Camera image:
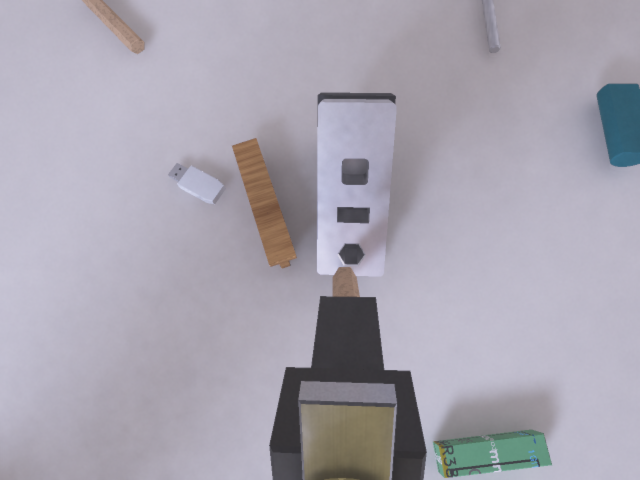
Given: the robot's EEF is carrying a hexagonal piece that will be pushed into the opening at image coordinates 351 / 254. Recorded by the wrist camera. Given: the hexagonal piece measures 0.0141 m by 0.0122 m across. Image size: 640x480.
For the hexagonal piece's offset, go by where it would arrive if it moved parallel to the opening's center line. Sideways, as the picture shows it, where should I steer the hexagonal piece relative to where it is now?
Further right
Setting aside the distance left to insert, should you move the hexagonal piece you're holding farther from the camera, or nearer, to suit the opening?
Nearer
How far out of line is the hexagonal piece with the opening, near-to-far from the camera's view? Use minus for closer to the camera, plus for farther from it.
+9.3 mm
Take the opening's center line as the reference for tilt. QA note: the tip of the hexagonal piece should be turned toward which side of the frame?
Right
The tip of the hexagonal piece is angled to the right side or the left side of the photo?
It is angled to the left side.
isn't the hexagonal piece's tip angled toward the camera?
no
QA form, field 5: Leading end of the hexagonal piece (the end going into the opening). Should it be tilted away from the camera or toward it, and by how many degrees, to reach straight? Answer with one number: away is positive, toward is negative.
-8°
